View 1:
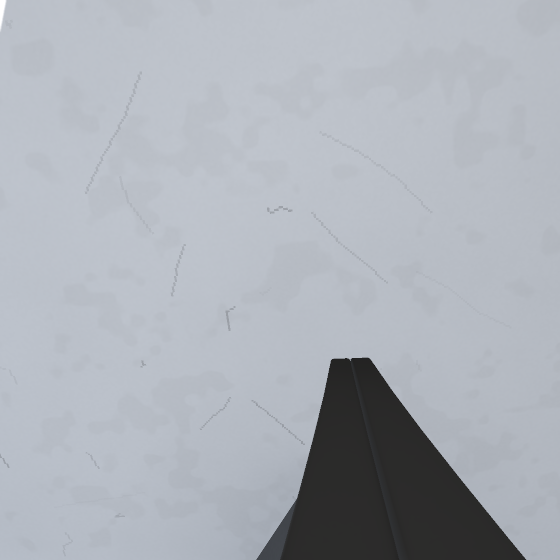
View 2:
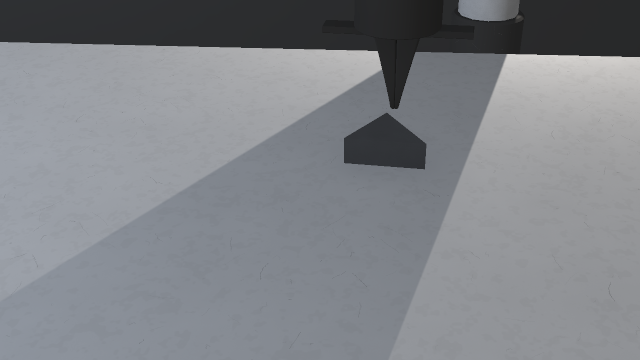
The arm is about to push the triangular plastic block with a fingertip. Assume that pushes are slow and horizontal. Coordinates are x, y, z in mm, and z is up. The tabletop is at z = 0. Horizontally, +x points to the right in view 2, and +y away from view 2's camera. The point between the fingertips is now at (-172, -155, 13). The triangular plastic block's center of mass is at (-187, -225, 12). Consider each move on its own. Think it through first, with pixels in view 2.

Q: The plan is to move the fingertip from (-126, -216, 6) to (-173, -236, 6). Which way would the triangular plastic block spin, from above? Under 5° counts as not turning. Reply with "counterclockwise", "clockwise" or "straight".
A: Center of mass: (385, 143)
Path: (454, 143) to (401, 155)
Looking along the push, its line passes 16 mm left of the center of mass.
Pushing on the left turns it clockwise.
Answer: clockwise

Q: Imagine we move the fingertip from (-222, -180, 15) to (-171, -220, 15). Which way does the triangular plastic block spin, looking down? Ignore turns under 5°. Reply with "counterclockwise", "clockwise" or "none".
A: Center of mass: (385, 143)
Path: (342, 117) to (402, 136)
Looking along the push, its line passes 13 mm left of the center of mass.
Pushing on the left turns it clockwise.
Answer: clockwise
